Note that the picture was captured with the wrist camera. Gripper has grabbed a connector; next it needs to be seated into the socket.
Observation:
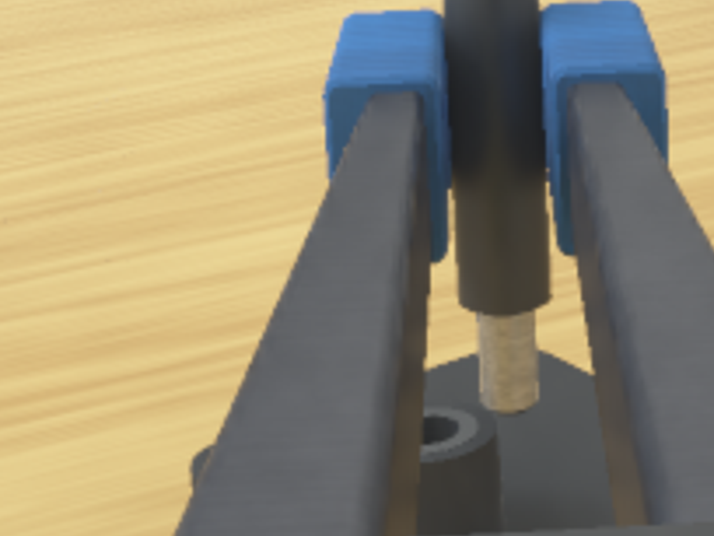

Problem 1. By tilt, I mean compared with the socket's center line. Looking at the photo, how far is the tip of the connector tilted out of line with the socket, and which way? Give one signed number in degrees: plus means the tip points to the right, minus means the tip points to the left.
-2°
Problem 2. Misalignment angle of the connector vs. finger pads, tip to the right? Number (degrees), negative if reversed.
0
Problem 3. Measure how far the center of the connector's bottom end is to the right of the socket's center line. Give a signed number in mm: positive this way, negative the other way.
8.1
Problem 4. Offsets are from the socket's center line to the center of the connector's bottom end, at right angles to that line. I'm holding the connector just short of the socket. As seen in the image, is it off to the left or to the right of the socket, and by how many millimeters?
To the right, 8.1 mm
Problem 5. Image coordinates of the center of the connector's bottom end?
(510, 406)
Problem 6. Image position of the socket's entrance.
(427, 430)
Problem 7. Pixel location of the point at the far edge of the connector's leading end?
(509, 397)
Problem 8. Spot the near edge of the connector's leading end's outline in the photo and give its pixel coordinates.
(511, 415)
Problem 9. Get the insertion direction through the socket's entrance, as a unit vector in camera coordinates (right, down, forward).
[0.07, 0.98, 0.19]
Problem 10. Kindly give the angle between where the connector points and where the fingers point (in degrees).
90°
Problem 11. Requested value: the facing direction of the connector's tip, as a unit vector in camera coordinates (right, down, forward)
[0.04, 0.98, 0.20]
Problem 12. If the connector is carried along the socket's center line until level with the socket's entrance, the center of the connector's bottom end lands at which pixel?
(511, 427)
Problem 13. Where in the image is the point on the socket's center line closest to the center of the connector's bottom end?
(425, 409)
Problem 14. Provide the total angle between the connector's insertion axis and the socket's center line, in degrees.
2°
